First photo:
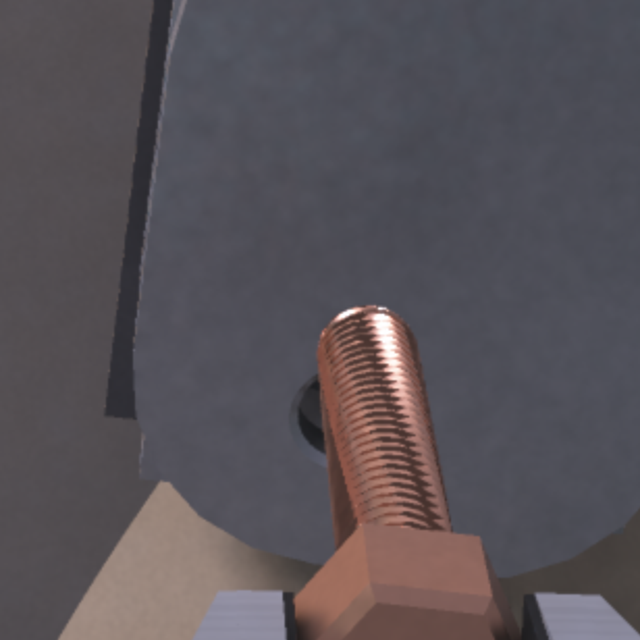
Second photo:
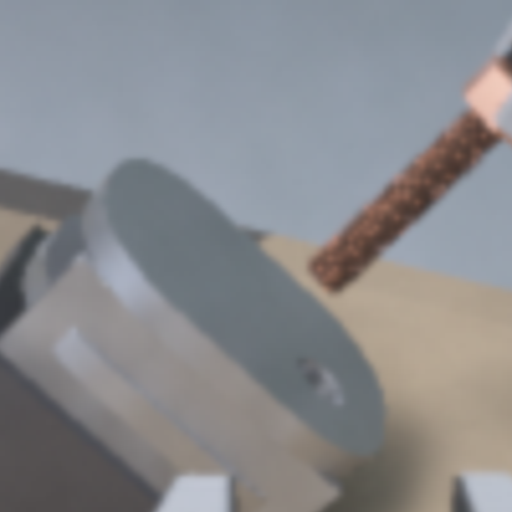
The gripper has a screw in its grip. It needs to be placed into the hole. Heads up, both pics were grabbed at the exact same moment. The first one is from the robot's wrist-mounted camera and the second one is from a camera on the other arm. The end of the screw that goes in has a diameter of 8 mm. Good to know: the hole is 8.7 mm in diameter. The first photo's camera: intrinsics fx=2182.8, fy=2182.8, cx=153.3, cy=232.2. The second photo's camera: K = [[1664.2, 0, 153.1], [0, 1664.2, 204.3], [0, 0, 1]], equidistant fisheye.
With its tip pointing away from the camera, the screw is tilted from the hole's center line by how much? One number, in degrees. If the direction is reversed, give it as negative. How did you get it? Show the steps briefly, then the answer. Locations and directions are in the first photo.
If it were straight, the screw would be seen about 26° from end-on
It's seen about 26° from end-on
Its back end leans 26 - 26 = 0°
So: 0
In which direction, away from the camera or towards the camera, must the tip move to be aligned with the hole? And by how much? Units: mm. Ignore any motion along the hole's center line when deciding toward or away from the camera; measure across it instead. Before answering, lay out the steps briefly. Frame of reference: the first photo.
The first photo: tip at (366, 349), hole at (348, 418)
The second photo: tip at (322, 278), hole at (321, 381)
Let g be the gap along the axis, d the offset away from the first photo's camera, and s the offset to the right in the first photo
s ≈ 2.3 mm
In the first photo it looks -5.2 mm out along the axis: 0.46 g + 0.89 d - 0.01 s = -5.2
In the second photo it looks 11.2 mm out along the axis: 0.94 g + 0.18 d + 0.3 s = 11.2
Solving: g = 13.6 mm, d = -12.9 mm
So: 12.9 mm away
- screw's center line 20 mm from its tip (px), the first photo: (384, 472)
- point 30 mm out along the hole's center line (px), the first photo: (369, 606)
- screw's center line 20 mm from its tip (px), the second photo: (409, 196)
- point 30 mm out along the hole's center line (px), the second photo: (450, 264)
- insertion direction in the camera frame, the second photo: [-0.66, 0.66, 0.35]
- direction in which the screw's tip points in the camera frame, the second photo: [-0.66, 0.66, 0.35]
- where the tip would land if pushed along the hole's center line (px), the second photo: (264, 332)
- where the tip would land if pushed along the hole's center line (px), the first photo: (356, 278)
